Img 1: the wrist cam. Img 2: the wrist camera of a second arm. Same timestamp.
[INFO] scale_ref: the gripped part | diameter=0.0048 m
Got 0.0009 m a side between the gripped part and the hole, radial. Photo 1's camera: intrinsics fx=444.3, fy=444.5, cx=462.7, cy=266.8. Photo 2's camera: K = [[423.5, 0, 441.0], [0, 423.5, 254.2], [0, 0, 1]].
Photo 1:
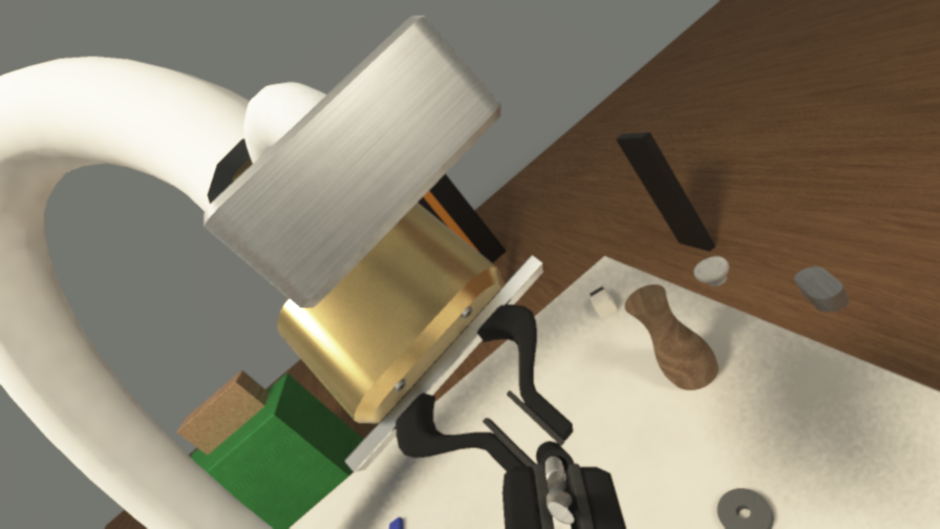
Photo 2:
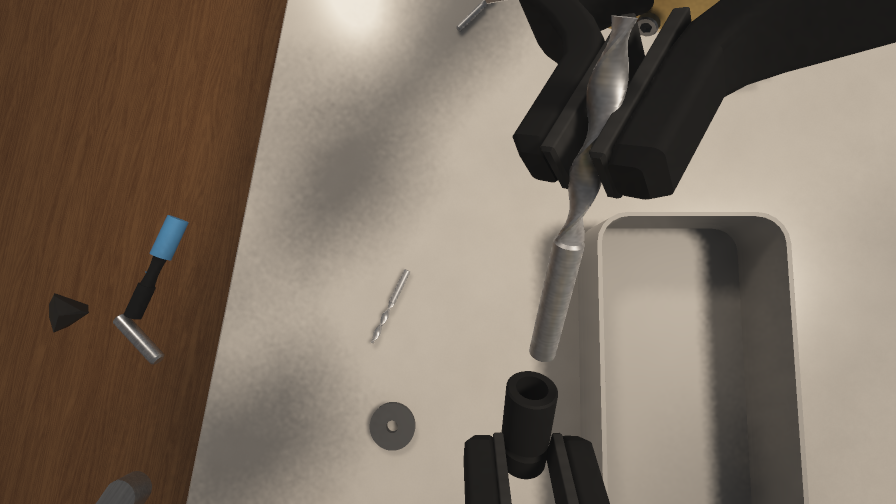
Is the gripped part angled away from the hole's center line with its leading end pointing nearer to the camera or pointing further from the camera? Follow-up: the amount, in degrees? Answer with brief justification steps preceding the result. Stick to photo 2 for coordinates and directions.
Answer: If it were straight, the gripped part would be seen about 50° from end-on
It's seen about 47° from end-on
Its tail end leans 50 - 47 = 3° nearer to the camera, so its leading end points further from the camera
Answer: Further, 3 deg
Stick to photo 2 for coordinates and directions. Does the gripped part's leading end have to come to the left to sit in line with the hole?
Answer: Yes
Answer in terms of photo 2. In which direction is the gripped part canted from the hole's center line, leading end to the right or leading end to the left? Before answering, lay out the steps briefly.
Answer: Leading end at (541, 354)
50 mm back along its center line: (613, 62)
If it were straight, that would be at (585, 59)
The difference has a component of 26.9 px to the right
At about 8.28 px/mm, that's 26.9 / 8.28 = 3.2 mm
Its tail end leans asin(3.2 / 50) = 4° that way, so its leading end points to the left
Answer: Left
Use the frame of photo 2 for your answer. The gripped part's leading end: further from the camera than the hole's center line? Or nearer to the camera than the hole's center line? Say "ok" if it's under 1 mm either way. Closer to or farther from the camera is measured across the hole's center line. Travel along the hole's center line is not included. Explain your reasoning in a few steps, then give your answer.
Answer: Leading end at (541, 354), hole at (532, 387)
Gap along the axis ≈ 12.0 mm
Pushed straight in, it lands at (534, 400)
Its miss has a component of 12.0 px nearer to the camera
Scale that way ≈ 3.62 px/mm
Offset = 12.0 / 3.62 = 3.3 mm
Answer: Nearer
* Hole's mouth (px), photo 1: (557, 467)
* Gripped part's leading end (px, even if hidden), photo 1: (553, 465)
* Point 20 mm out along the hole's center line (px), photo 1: (566, 480)
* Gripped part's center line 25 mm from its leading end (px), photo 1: (556, 480)
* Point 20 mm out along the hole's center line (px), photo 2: (543, 308)
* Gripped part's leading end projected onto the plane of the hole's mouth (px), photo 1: (549, 458)
